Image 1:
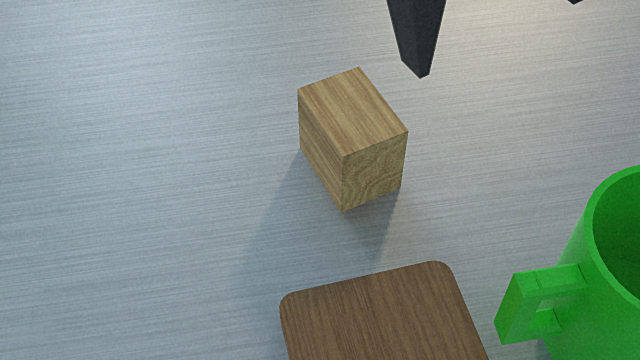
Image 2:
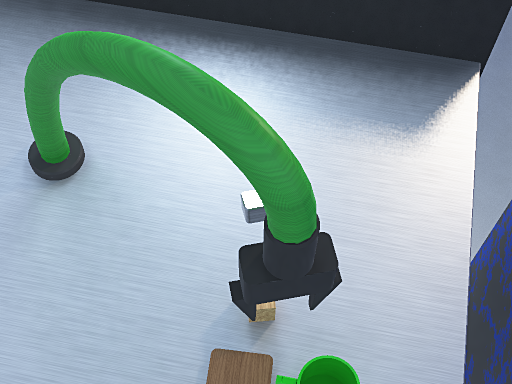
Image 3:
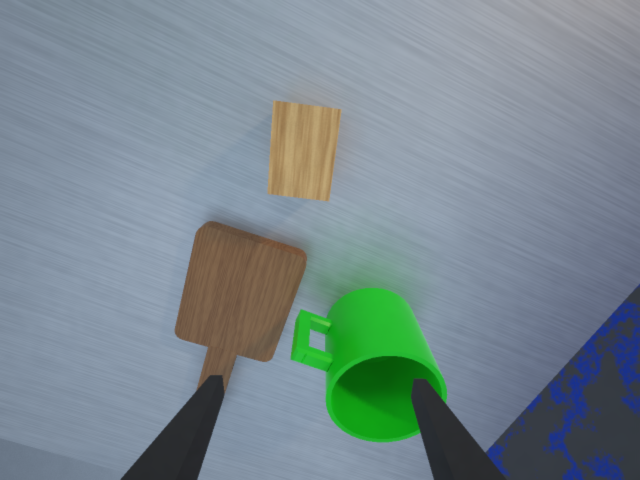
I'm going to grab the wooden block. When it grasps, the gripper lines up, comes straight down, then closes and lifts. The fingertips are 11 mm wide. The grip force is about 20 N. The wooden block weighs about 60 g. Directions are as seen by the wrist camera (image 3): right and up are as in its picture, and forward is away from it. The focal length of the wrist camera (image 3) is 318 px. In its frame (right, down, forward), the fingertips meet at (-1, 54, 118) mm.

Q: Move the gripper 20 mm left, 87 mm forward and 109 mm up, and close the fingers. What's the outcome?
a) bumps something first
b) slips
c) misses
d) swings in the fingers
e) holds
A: e

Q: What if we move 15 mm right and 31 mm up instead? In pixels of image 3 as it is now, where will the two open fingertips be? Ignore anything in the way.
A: (264, 301) and (453, 304)

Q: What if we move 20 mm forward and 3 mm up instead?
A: (237, 356) and (398, 359)

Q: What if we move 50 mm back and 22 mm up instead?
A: (151, 389) and (480, 395)

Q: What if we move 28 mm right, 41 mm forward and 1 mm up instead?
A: (305, 345) and (444, 347)

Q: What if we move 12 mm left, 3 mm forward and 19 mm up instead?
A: (193, 330) and (377, 333)

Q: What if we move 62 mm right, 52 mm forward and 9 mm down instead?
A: (368, 357) and (500, 359)
